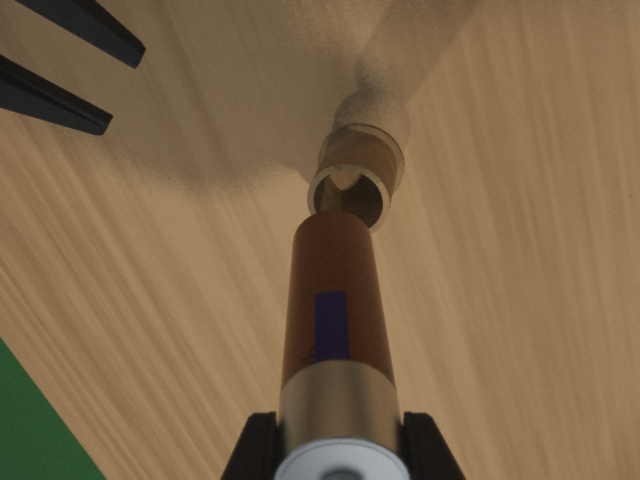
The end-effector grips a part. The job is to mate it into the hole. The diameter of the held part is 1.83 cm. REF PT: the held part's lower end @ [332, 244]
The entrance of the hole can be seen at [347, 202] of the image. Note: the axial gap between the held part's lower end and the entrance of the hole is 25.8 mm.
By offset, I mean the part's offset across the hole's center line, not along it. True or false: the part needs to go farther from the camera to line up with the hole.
True
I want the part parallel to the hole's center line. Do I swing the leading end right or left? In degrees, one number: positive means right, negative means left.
10
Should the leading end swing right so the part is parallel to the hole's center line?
yes
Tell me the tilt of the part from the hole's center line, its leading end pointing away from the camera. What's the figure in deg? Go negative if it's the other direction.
5
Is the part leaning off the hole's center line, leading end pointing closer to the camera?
no
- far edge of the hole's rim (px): [338, 231]
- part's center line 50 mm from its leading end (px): [338, 404]
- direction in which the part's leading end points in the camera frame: [0.00, -0.49, 0.87]
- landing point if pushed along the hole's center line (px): [349, 195]
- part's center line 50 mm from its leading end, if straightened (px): [276, 407]
